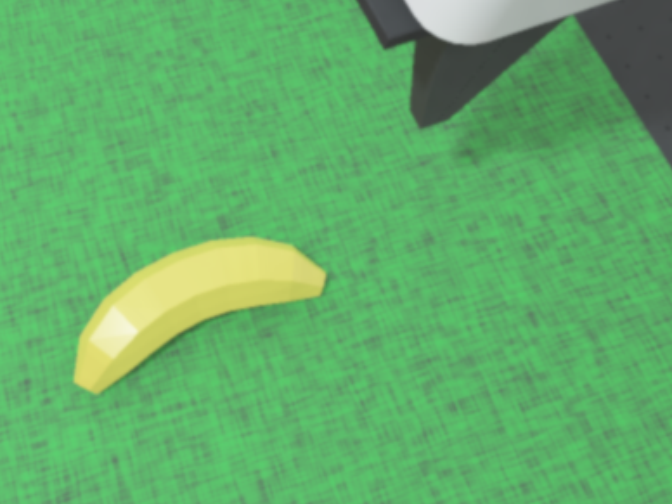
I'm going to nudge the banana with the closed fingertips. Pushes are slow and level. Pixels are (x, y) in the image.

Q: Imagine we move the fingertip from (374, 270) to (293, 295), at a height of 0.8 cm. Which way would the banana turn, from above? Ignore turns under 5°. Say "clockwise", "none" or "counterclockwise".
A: none
